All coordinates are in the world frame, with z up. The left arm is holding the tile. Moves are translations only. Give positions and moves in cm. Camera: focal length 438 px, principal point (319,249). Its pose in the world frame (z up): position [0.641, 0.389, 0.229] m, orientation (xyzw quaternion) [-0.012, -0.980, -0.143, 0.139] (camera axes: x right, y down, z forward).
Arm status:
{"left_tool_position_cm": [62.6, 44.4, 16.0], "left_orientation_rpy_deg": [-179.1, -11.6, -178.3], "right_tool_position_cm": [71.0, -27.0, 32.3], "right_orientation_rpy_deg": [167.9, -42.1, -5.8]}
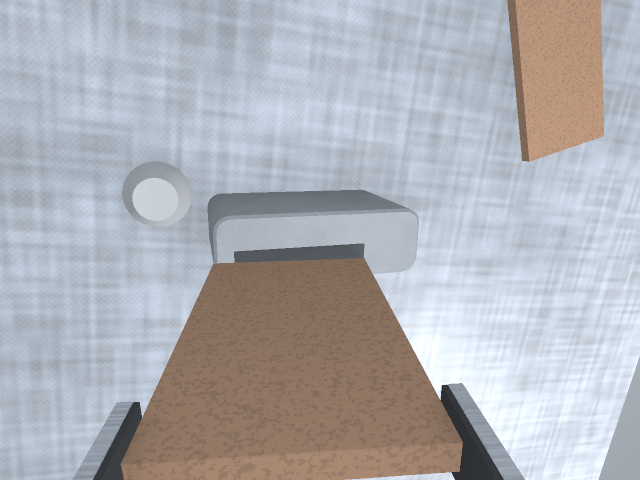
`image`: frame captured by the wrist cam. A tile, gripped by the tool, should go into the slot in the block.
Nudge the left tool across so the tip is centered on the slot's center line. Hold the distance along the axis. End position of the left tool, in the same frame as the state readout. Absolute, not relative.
[61.6, 44.6, 16.0]
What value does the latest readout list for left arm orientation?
[-179.1, -11.6, -178.3]
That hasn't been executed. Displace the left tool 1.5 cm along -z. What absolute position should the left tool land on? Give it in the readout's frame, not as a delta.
[62.6, 44.4, 14.5]
